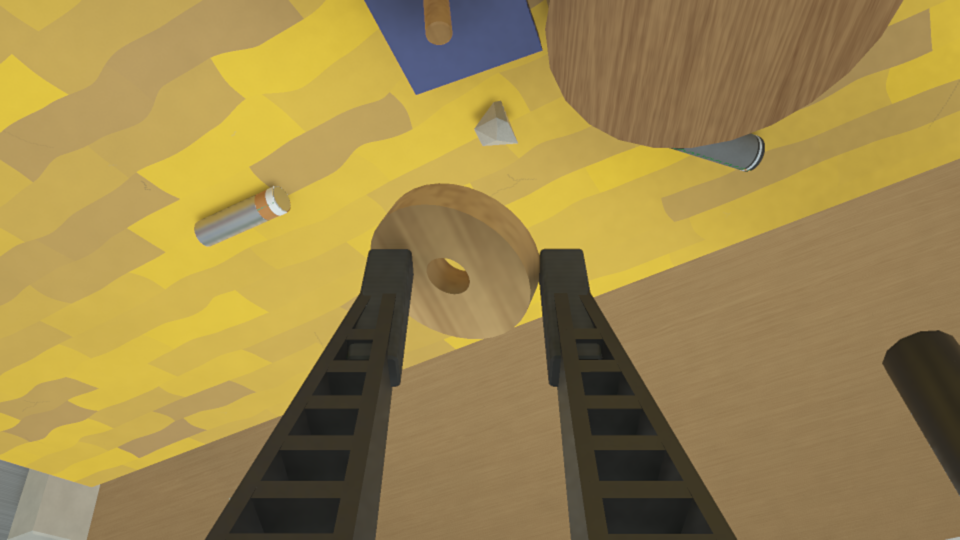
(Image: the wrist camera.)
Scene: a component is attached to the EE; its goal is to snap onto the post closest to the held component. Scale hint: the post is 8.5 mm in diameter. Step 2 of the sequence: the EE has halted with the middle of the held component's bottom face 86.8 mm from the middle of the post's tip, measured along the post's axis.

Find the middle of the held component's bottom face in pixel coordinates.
(461, 253)
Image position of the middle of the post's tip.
(439, 34)
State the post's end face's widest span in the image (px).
23
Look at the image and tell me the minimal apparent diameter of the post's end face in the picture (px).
20
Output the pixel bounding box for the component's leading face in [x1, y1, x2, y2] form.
[387, 182, 541, 315]
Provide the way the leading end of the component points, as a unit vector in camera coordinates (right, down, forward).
[0.34, -0.62, 0.71]
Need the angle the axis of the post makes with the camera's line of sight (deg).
34
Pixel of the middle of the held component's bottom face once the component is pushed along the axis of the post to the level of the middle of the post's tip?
(442, 41)
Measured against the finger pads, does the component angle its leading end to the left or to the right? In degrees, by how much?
19° right
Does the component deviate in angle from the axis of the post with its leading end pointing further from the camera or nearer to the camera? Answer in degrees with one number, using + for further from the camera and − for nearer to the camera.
+13
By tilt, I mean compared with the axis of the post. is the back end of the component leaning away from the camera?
no
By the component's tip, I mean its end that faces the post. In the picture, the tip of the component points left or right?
right
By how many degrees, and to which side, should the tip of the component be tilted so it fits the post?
24° to the left
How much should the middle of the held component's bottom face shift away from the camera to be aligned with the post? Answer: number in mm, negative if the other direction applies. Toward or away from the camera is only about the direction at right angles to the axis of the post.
-2.5
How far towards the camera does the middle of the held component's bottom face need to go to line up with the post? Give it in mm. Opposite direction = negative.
+2.5
